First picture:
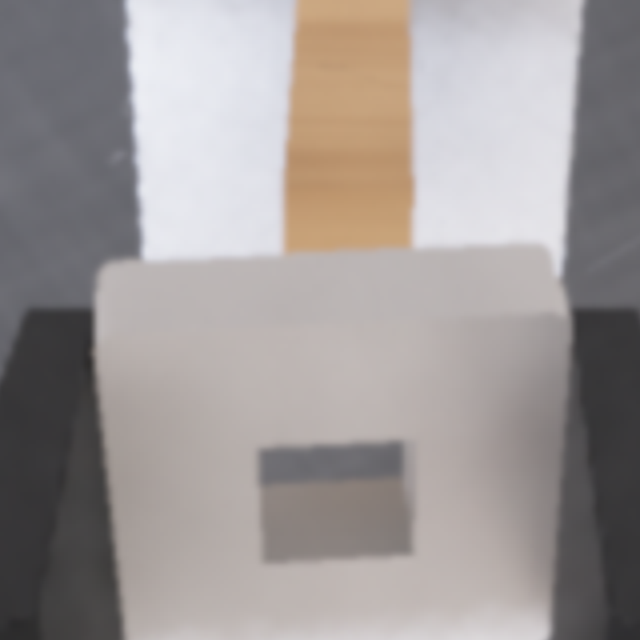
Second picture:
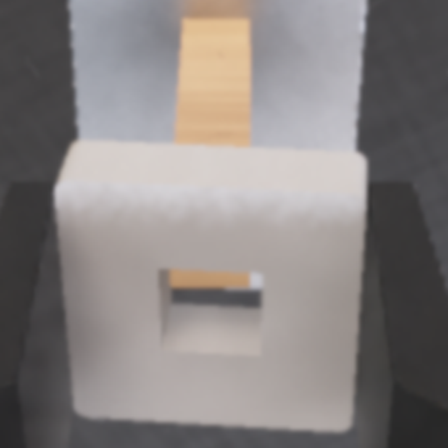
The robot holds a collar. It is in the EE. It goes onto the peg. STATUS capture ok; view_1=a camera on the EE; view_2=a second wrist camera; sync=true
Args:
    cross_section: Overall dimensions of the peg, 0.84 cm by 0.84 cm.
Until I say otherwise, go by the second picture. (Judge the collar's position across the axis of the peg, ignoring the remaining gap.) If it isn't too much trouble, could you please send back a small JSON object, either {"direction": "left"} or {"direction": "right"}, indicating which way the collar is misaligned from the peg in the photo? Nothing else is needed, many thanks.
{"direction": "right"}
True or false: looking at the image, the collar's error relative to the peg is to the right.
True
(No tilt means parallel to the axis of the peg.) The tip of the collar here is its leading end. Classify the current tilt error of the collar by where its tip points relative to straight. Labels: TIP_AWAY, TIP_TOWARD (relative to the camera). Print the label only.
TIP_AWAY
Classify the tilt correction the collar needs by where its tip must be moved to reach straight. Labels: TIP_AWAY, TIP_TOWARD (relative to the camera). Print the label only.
TIP_TOWARD
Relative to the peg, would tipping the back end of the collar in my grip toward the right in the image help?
Yes
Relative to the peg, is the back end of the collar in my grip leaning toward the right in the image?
No
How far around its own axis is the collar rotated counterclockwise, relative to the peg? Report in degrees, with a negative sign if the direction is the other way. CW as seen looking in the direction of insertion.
0.8
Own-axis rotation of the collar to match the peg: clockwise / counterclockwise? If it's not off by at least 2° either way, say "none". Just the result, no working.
none
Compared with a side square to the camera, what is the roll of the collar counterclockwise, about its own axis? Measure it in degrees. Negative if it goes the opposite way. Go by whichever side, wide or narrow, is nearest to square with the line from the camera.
8.5
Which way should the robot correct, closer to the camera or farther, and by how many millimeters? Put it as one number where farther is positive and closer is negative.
+6.4 mm
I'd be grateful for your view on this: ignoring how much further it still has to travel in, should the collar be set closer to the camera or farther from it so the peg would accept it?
farther
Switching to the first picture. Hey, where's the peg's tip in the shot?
x=348, y=248
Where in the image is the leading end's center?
x=329, y=425
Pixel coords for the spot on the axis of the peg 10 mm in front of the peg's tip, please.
x=346, y=336
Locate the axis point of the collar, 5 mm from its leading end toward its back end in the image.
x=335, y=478
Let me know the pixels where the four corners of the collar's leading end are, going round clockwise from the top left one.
x=95, y=259, x=554, y=237, x=531, y=569, x=130, y=592
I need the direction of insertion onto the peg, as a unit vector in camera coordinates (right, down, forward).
[0.00, -0.60, 0.80]
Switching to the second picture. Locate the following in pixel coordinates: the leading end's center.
x=218, y=267
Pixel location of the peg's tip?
x=210, y=254
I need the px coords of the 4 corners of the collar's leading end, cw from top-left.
x=69, y=137, x=367, y=151, x=352, y=383, x=88, y=368
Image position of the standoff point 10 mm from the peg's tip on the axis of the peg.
x=208, y=316
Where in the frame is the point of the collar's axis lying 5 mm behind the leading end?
x=213, y=298
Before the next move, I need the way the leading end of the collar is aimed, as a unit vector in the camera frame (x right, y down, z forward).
[0.08, -0.56, 0.82]
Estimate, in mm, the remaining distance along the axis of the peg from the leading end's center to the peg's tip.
10.4 mm
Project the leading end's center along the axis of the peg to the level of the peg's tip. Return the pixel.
x=219, y=204
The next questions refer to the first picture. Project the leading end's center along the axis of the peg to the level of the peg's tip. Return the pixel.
x=332, y=330
